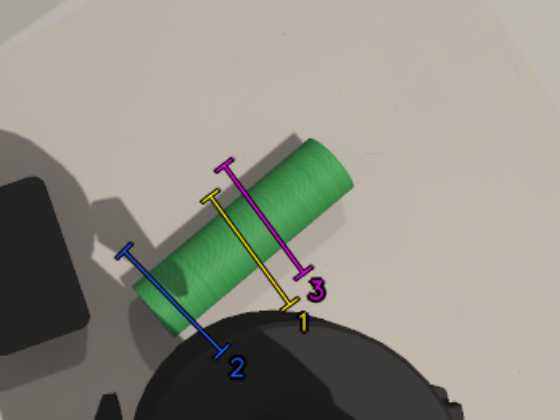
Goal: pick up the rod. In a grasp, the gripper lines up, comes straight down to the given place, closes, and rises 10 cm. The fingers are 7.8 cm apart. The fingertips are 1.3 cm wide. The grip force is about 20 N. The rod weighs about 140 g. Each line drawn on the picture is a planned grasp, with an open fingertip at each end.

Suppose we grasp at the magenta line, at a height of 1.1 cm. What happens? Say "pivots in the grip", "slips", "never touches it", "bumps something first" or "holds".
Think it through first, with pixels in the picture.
Open fingertips: [224, 165] and [303, 273]
Way in: clear.
The fingers overlap it by 2.7 cm from their tips.
Width at the pads: 3.8 cm
Once gripped, the pads press on it head-on.
Weight: about 140 g
Center of mass: [242, 237], 1.8 cm horizontally from the middle of where it's gripped
The pads can hold that.
Answer: holds
